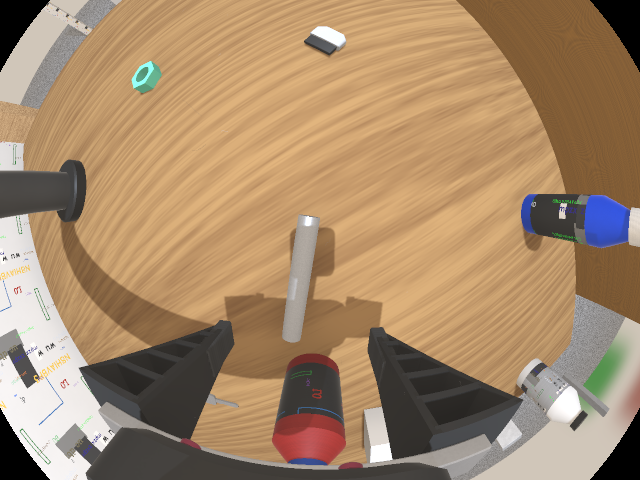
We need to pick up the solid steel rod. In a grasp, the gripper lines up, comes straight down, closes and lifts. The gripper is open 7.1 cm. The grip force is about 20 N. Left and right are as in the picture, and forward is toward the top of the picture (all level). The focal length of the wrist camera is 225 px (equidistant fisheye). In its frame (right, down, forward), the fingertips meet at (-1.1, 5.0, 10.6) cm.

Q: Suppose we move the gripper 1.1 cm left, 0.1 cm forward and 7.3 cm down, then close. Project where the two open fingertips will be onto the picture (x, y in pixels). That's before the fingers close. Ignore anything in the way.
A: (252, 285) and (338, 288)

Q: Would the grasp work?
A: No.

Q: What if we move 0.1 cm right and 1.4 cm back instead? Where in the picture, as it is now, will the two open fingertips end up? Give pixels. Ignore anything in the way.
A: (238, 353) and (367, 359)

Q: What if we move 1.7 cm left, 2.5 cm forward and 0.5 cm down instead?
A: (202, 284) and (336, 292)

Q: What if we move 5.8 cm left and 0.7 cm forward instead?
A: (150, 309) and (255, 326)

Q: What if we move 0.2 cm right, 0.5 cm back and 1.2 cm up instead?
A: (231, 354) and (376, 360)

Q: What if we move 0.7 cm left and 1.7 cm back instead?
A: (226, 356) and (352, 365)

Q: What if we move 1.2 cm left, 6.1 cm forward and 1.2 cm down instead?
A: (211, 215) and (347, 216)

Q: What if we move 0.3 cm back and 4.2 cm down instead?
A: (254, 306) and (356, 310)

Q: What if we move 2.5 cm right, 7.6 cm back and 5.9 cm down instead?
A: (296, 370) and (375, 370)
